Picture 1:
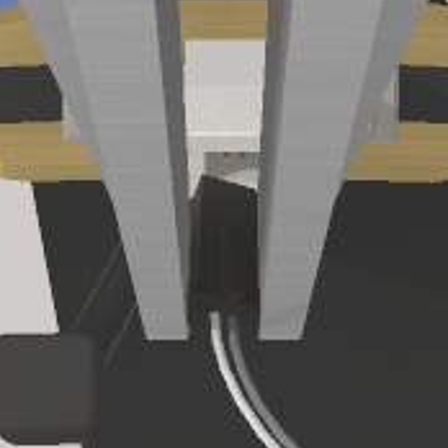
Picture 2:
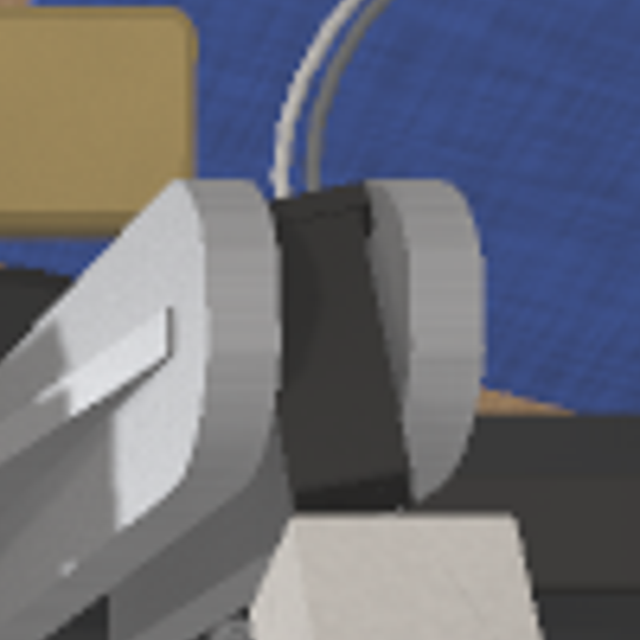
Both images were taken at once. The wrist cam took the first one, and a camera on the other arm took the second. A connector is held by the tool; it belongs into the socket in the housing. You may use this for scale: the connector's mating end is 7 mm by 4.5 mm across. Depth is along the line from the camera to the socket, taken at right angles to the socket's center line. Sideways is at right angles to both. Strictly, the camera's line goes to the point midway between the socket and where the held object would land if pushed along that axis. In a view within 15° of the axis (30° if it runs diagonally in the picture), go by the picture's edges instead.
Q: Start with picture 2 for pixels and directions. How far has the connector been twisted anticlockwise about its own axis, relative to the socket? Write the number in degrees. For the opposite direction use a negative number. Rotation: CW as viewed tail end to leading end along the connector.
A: -19
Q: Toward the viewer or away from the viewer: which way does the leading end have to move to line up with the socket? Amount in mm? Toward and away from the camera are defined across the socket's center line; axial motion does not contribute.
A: 2 mm away
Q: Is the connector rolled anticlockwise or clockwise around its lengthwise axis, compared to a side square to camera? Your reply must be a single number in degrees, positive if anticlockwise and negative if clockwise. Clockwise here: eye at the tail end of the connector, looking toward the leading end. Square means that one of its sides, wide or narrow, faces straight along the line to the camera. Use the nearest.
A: 1
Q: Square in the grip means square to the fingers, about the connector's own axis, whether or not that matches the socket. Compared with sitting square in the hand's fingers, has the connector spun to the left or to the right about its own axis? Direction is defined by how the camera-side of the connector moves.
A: left
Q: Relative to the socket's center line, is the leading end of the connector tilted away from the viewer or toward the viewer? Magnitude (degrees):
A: 0°
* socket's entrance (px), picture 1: (234, 167)
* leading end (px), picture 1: (223, 193)
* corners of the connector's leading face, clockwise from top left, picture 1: (202, 172), (256, 187), (244, 214), (190, 200)
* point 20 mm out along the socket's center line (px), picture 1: (236, 275)
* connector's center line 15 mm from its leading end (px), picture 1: (223, 274)
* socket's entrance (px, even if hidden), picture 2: (377, 560)
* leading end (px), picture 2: (353, 500)
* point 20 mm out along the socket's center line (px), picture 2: (327, 295)
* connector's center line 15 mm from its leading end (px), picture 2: (316, 302)
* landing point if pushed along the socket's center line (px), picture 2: (361, 545)
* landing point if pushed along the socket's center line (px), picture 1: (223, 178)
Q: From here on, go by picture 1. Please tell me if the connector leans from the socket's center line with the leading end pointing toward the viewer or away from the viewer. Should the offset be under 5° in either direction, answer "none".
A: none
